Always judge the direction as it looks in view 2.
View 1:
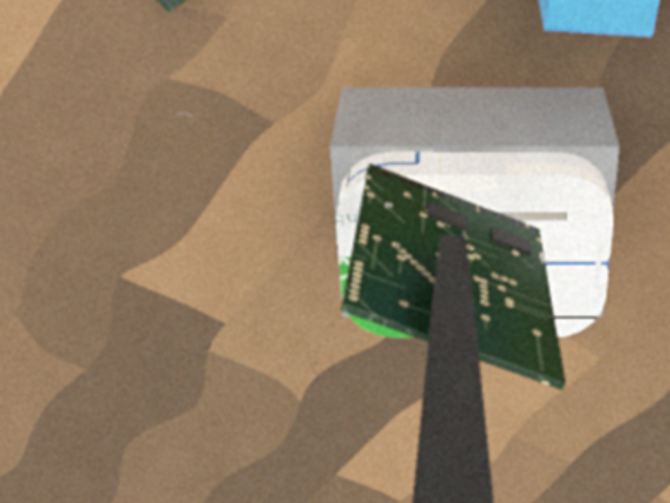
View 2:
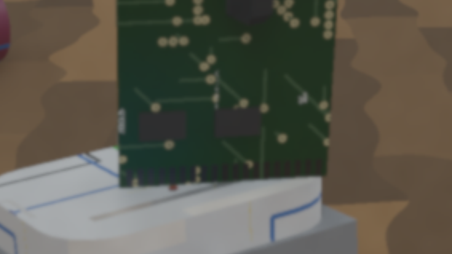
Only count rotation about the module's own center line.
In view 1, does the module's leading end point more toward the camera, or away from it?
Away

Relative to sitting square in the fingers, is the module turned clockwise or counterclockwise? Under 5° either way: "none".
Clockwise
